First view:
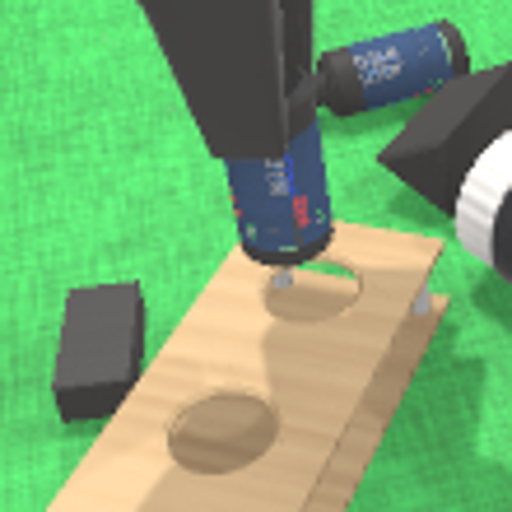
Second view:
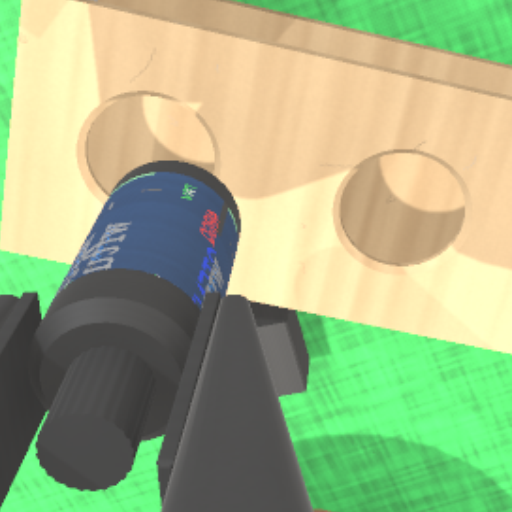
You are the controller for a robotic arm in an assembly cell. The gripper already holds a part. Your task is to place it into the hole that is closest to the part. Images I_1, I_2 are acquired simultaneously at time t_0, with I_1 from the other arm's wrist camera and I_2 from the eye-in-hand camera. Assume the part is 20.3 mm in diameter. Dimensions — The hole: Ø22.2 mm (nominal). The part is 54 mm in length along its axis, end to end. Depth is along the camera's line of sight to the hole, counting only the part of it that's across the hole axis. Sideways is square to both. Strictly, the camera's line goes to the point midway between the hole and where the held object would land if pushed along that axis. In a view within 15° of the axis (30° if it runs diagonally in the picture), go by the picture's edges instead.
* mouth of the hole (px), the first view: (310, 286)
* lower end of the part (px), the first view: (288, 242)
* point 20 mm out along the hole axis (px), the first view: (299, 219)
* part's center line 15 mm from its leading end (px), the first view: (279, 188)
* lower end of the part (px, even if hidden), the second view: (175, 216)
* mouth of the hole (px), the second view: (148, 159)
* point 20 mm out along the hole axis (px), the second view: (122, 211)
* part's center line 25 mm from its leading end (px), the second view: (142, 302)
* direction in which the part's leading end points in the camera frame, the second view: [-0.01, -0.42, 0.91]
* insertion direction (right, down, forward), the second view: [0.00, -0.42, 0.91]
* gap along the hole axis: 20 mm
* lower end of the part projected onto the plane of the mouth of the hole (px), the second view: (197, 163)
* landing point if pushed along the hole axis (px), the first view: (300, 310)
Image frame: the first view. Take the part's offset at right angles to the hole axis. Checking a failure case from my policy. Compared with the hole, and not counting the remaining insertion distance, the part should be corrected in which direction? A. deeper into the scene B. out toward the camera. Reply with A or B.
A
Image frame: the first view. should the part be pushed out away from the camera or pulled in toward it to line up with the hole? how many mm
pushed out away from the camera, 8 mm
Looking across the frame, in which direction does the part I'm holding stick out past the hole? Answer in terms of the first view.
To the left.
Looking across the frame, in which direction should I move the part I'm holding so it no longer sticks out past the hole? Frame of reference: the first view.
To the right.
